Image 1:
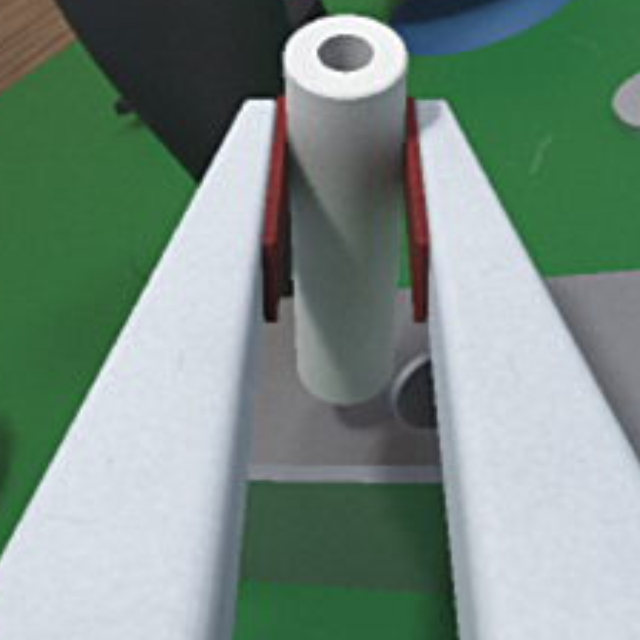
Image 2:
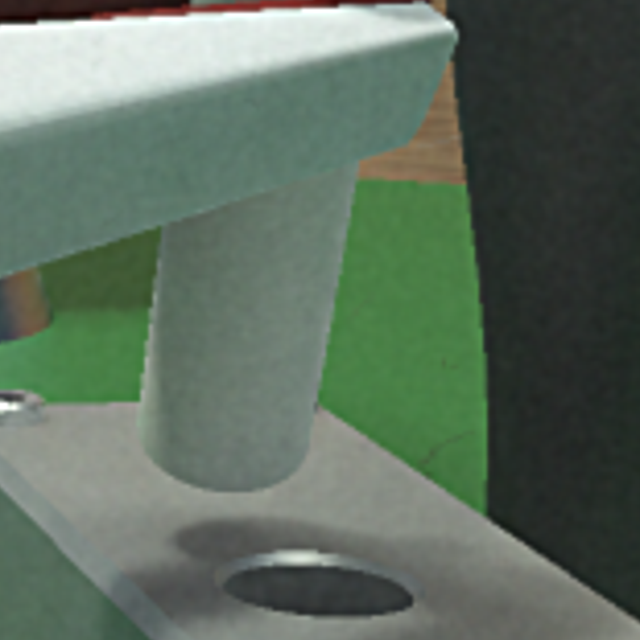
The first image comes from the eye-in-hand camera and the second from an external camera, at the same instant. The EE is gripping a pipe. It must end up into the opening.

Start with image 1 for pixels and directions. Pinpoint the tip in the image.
[345, 360]
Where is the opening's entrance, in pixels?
[442, 383]
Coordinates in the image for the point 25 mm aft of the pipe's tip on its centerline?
[345, 243]
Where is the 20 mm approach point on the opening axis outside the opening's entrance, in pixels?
[386, 274]
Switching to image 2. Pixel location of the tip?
[223, 431]
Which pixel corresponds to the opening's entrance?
[318, 583]
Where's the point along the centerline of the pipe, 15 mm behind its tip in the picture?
[245, 288]
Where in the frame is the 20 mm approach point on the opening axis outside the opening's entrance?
[335, 329]
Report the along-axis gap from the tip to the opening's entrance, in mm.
9.6 mm
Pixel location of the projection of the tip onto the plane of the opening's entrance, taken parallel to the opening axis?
[216, 549]
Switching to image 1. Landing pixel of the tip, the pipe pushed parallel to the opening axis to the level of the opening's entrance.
[373, 411]
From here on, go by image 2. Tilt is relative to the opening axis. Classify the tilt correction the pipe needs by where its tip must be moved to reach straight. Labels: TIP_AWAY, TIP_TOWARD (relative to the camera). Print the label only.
TIP_TOWARD
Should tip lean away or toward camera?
toward
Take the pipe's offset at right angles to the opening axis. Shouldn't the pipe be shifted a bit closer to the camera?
Yes
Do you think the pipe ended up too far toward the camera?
No
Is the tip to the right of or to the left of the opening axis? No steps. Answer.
Left
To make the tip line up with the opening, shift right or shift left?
Right
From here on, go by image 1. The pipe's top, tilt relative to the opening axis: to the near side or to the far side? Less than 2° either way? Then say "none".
Near side
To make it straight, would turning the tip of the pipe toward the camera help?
Yes
